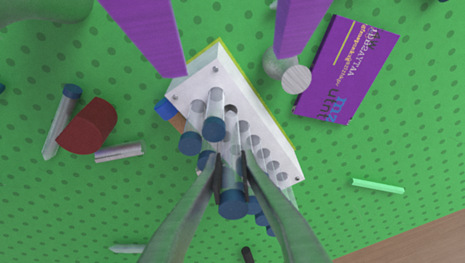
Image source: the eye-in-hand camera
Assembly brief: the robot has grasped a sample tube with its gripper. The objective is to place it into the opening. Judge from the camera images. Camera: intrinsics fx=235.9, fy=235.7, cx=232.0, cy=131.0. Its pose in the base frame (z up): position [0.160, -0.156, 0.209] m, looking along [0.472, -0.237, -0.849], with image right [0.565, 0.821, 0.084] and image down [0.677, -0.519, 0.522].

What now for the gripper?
It's lined up and straight, so guide it straight in.
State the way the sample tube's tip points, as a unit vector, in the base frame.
[0.01, 0.07, -1.00]
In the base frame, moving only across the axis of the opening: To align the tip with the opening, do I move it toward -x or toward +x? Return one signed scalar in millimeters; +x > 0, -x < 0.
0
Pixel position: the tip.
[230, 111]
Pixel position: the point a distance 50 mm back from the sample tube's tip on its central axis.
[231, 153]
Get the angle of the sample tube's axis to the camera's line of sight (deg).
29 degrees
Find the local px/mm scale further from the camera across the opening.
1.2
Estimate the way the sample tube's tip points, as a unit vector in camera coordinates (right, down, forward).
[-0.03, -0.55, 0.83]
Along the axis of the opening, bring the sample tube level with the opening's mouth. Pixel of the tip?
[230, 111]
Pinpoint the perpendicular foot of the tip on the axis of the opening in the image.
[229, 111]
